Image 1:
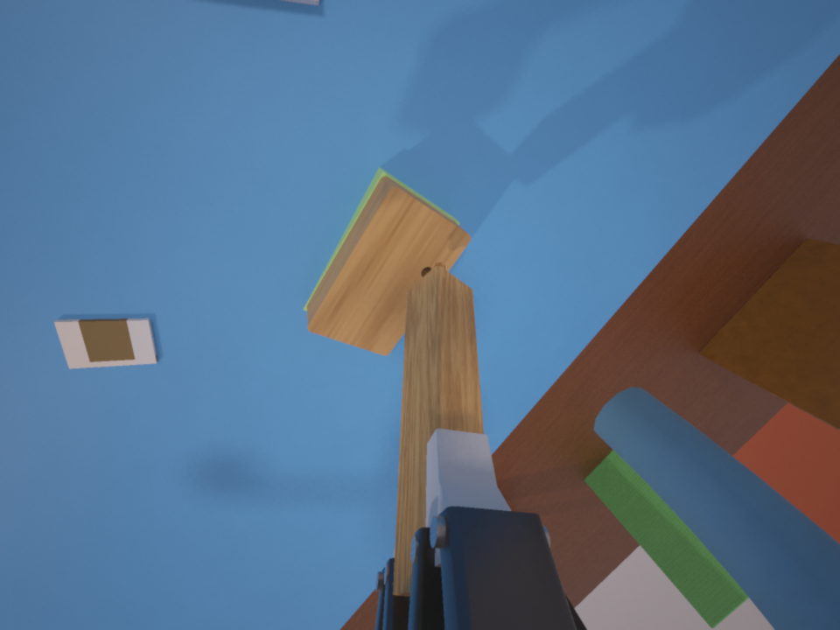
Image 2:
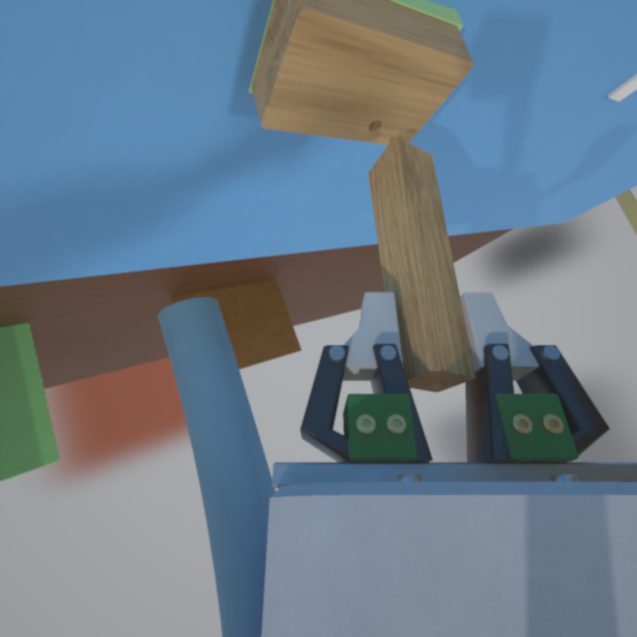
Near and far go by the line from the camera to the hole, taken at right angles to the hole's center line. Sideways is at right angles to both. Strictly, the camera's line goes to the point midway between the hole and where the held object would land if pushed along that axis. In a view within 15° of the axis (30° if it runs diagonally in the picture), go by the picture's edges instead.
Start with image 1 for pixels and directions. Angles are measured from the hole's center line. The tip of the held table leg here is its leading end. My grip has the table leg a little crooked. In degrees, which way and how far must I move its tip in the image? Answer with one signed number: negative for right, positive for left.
21.2°

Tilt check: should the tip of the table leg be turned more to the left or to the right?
left

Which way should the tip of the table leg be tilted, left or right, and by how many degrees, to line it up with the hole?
Left, 21.2 degrees

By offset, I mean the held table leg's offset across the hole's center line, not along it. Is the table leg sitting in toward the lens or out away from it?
in

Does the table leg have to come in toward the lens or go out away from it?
out

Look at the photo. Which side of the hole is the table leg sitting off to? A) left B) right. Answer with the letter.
B

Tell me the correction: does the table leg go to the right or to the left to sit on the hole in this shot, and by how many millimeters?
To the left, 7 millimeters
